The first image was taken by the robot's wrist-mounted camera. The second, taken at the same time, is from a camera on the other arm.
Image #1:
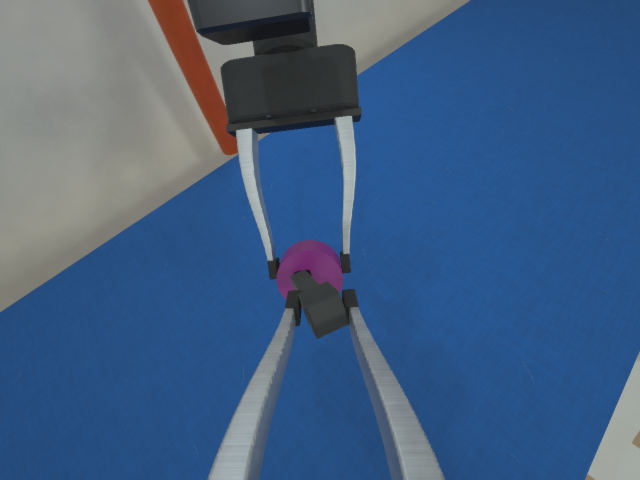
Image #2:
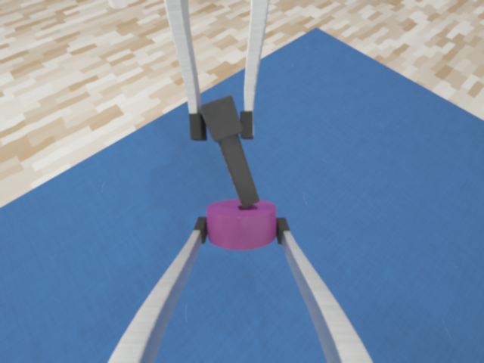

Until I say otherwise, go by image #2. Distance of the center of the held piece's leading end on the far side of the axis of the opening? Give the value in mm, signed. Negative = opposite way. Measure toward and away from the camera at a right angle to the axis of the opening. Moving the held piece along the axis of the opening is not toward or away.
-1.0

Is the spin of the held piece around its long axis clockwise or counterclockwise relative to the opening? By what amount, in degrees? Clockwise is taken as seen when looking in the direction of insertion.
counterclockwise, 4°

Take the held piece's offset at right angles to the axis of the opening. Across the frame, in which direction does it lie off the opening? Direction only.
right

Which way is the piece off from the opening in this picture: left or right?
right

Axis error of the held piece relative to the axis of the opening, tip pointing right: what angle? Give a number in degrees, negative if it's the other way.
+16

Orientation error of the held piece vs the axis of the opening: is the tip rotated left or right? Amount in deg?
right, 16°

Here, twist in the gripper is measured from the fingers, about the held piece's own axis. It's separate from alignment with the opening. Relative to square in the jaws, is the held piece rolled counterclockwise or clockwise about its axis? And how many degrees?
counterclockwise, 18°

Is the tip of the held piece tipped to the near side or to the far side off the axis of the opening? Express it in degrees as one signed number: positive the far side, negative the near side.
+14

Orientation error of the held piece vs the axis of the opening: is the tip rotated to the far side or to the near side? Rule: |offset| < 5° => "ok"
far side

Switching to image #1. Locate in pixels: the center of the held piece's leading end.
[300, 280]

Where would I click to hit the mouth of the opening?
[303, 278]

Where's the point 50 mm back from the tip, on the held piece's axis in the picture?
[317, 301]

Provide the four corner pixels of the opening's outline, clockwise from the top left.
[292, 272], [309, 268], [313, 283], [297, 287]

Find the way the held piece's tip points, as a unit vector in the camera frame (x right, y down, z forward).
[-0.26, -0.12, 0.96]

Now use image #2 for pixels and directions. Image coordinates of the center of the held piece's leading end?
[249, 201]

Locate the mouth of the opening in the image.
[247, 207]

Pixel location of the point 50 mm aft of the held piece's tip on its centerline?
[227, 137]

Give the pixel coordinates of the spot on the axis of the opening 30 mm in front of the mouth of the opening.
[246, 168]

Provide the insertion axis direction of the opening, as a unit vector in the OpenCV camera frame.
[0.02, 0.99, 0.16]

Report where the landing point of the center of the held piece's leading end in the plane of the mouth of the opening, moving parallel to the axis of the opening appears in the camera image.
[249, 207]

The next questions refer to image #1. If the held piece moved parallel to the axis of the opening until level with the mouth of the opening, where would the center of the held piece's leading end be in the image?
[301, 277]
